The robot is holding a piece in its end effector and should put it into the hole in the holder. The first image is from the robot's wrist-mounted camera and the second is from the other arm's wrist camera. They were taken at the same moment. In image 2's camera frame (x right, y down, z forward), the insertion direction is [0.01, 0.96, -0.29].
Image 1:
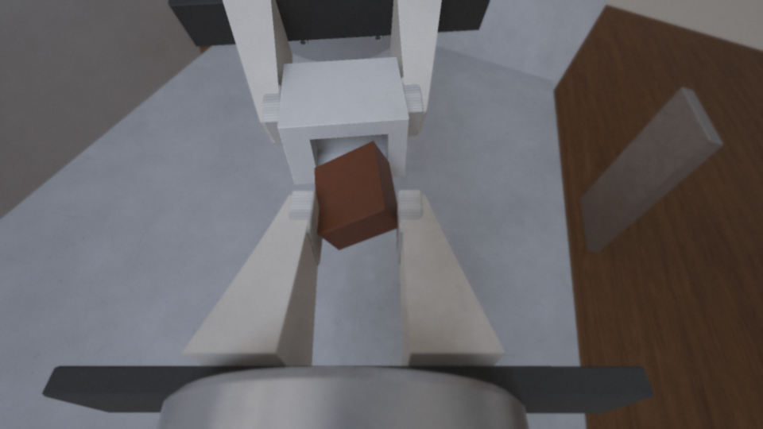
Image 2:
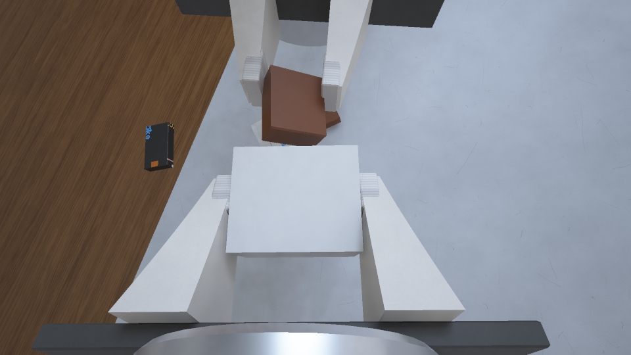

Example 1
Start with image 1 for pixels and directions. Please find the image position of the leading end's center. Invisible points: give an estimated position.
[351, 164]
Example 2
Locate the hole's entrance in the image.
[350, 154]
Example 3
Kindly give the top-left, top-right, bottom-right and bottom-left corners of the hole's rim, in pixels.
[309, 139], [388, 133], [387, 167], [316, 172]
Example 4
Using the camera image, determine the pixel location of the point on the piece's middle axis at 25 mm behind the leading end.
[359, 225]
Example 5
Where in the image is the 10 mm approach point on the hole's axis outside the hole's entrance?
[352, 174]
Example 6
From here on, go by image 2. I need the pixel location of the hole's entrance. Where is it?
[295, 160]
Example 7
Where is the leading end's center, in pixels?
[294, 139]
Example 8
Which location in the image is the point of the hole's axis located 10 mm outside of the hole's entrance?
[295, 136]
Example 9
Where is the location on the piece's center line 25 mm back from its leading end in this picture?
[292, 84]
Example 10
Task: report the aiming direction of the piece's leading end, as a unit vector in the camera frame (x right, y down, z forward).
[0.05, 0.95, -0.31]
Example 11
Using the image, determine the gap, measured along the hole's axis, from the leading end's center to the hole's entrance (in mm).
7.7 mm
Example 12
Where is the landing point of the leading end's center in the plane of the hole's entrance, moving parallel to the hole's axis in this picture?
[293, 157]
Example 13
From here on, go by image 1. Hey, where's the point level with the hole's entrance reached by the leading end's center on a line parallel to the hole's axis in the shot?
[350, 148]
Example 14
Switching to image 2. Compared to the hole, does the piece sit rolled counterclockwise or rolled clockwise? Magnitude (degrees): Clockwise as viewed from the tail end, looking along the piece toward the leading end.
counterclockwise, 25.8°
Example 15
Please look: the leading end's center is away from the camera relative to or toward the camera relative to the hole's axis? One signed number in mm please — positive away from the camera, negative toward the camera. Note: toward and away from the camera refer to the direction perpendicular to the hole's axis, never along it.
-2.9
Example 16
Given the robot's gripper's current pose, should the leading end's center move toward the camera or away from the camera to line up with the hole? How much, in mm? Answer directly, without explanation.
away, 2.9 mm
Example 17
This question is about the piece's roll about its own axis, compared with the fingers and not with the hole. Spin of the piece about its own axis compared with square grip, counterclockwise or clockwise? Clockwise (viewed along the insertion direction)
counterclockwise
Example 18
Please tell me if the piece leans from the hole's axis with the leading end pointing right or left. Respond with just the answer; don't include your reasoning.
right
